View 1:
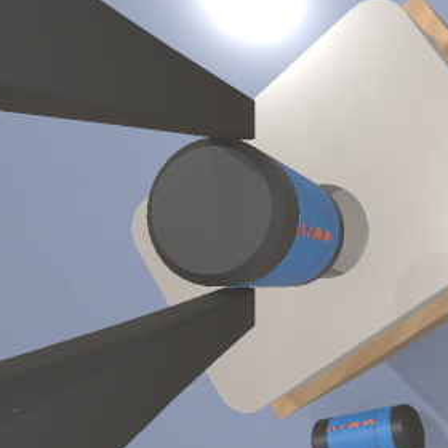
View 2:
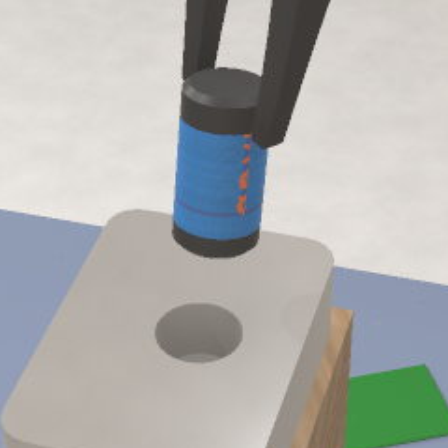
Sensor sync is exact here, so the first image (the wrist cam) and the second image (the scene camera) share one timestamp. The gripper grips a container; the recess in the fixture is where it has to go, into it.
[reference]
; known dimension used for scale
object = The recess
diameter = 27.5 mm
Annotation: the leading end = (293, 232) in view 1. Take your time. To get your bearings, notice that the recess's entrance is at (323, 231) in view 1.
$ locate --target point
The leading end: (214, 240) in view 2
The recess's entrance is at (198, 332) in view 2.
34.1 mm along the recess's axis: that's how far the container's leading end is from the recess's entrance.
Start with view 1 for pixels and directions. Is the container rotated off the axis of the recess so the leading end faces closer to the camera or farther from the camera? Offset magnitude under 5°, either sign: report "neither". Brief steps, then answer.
If it were straight, the container would be seen about 26° from end-on
It's seen about 17° from end-on
Its rear end leans 26 - 17 = 9° closer to the camera, so its leading end points farther from the camera
Answer: Farther
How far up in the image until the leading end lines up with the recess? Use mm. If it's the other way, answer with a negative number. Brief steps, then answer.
Leading end at (293, 232), recess at (323, 231)
Gap along the axis ≈ 34.1 mm
Pushed straight in, it lands at (345, 231)
Its miss has a component of 0.9 px down in the image
Scale that way ≈ 3.47 px/mm
Offset = 0.9 / 3.47 = 0.3 mm
Answer: 0.3
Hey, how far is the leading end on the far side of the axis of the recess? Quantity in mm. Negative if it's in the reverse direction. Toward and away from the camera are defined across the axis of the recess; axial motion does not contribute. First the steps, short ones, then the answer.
View 1: leading end at (293, 232), recess at (323, 231)
View 2: leading end at (214, 240), recess at (198, 332)
Let g be the gap along the axis, d the offset away from view 1's camera, and s the offset downward in view 1
s ≈ 0.3 mm
In view 1 it looks 7.3 mm out along the axis: 0.39 g + 0.92 d = 7.3
In view 2 it looks 27.6 mm out along the axis: 0.73 g - 0.42 d - 0.54 s = 27.6
Solving: g = 34.2 mm, d = -6.6 mm
Answer: -6.6
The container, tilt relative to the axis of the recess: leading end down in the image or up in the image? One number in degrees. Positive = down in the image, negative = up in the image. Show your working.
Leading end at (293, 232)
50 mm back along its center line: (212, 210)
If it were straight, that would be at (169, 235)
The difference has a component of 23.6 px up in the image
At about 5.75 px/mm, that's 23.6 / 5.75 = 4.1 mm
Its rear end leans asin(4.1 / 50) = 5° that way, so its leading end points down in the image
Answer: 5
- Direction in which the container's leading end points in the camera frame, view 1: [0.32, 0.07, 0.94]
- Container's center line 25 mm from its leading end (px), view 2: (221, 166)
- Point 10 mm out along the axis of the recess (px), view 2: (198, 308)
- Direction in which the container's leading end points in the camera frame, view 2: [-0.01, 0.87, 0.50]
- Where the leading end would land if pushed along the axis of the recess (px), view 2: (215, 323)
